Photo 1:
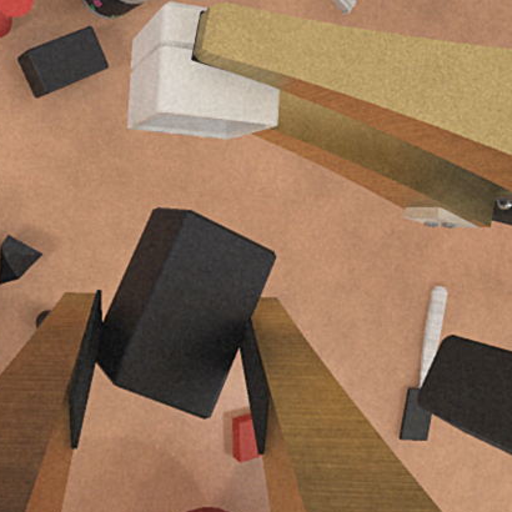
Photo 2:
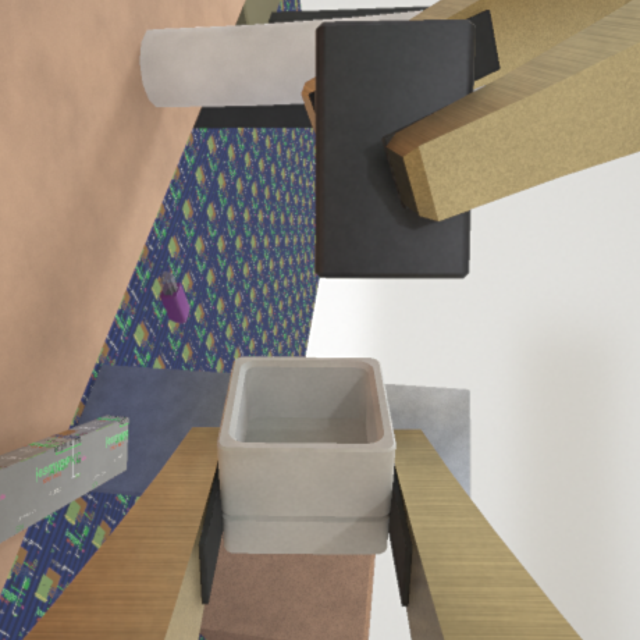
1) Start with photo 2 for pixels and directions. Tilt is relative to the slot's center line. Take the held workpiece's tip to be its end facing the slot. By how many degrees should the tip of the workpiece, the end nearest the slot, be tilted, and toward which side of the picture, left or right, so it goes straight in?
1.7° to the left

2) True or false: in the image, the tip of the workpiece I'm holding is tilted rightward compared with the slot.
True

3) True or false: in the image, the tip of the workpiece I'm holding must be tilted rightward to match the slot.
False

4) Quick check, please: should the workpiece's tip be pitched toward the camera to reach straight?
No

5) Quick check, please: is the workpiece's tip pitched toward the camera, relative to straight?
Yes

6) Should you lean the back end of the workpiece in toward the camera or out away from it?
toward

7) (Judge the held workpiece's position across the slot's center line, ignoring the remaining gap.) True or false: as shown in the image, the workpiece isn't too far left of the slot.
True

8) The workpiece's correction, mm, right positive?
-13.1 mm
